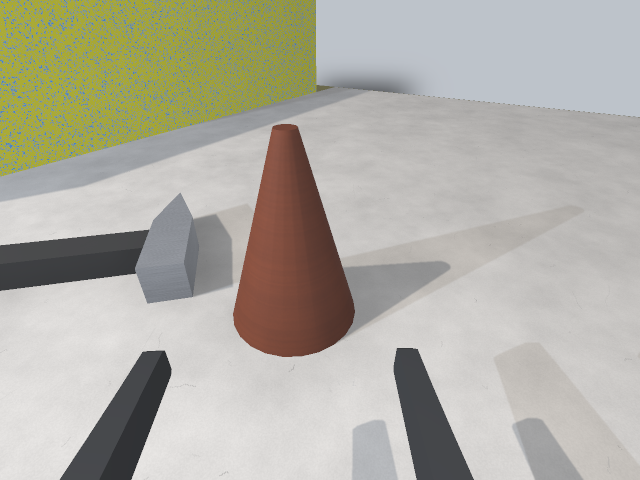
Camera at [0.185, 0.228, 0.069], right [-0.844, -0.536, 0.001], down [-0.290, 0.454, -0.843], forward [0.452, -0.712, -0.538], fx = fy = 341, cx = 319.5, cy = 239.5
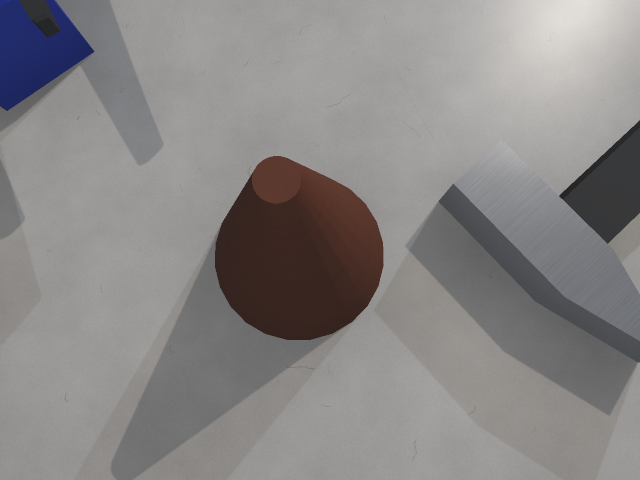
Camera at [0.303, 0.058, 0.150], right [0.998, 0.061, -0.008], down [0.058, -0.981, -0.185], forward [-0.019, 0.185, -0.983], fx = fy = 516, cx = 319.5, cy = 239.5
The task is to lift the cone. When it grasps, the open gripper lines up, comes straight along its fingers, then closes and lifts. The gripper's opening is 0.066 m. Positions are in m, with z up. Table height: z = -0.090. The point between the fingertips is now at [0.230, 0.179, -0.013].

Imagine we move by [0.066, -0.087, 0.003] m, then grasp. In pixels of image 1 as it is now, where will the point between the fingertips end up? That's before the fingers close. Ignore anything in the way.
[283, 193]

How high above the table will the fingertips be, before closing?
0.079 m

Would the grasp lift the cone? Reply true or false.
true
